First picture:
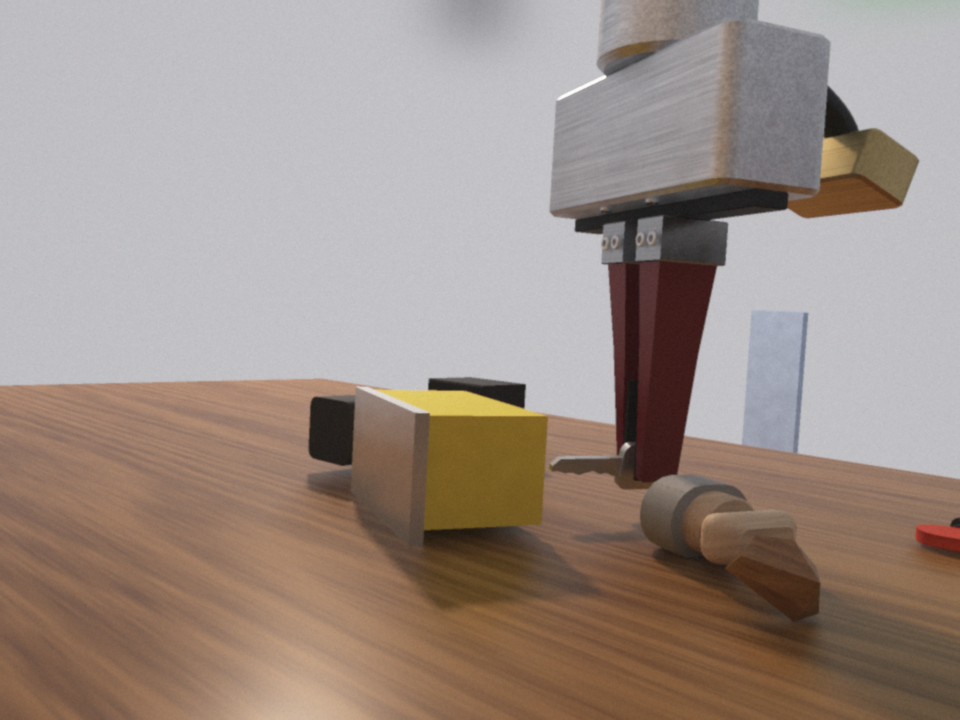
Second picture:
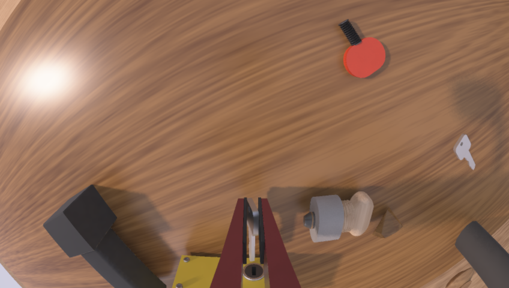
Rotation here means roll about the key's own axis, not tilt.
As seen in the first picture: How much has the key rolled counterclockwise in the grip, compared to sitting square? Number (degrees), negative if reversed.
-15
